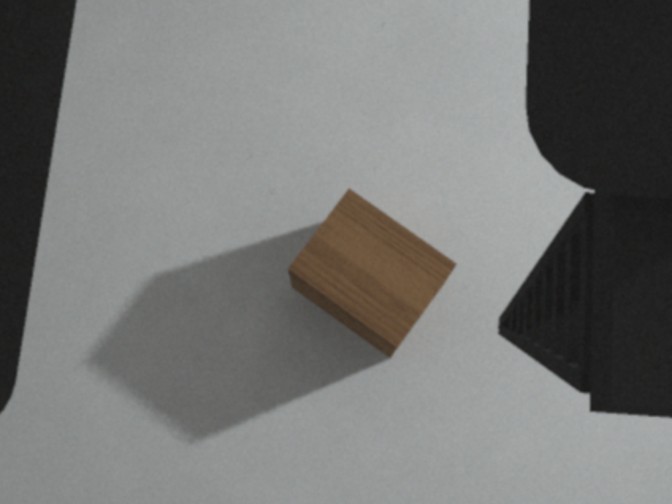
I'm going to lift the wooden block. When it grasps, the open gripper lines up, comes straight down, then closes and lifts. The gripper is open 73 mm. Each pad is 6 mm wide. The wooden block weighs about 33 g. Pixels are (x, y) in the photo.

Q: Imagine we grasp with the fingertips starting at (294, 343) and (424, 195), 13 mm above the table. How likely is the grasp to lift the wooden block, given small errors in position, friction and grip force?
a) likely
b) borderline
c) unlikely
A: a
